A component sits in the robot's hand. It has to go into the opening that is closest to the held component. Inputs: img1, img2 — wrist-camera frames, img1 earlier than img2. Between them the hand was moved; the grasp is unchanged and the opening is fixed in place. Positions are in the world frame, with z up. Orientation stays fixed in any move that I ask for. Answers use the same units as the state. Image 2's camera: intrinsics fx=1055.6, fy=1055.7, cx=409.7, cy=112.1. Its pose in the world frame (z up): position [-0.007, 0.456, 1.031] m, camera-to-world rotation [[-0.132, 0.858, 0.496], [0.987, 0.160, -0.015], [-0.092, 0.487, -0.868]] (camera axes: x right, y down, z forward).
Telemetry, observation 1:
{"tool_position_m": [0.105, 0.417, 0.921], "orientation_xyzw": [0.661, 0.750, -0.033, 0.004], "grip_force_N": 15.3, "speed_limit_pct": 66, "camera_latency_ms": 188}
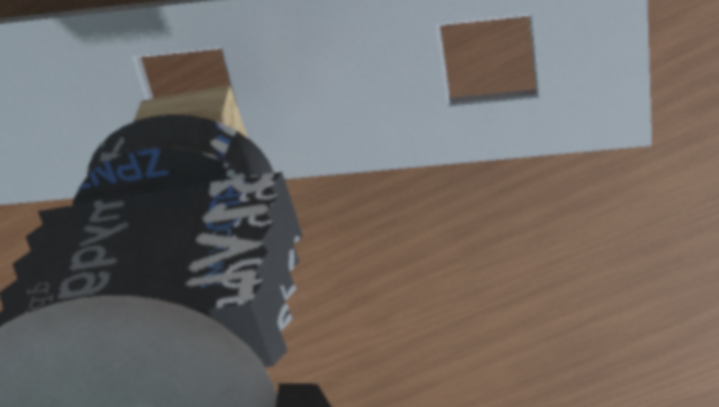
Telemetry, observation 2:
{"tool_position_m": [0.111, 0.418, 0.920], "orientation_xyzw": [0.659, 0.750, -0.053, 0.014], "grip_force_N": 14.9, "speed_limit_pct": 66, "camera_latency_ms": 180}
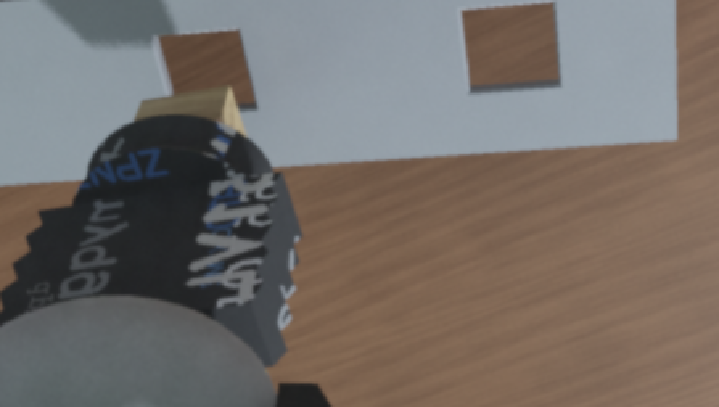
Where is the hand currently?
[0.111, 0.418, 0.920]
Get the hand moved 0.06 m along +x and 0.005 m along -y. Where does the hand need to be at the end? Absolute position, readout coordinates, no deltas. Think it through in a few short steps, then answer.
Now at [0.111, 0.418, 0.920]
Move by [0.060, -0.005, 0.000]
x: 0.111 + 0.060 = 0.171
y: 0.418 - 0.005 = 0.413
z: 0.920 + 0.000 = 0.920
Answer: [0.171, 0.413, 0.920]
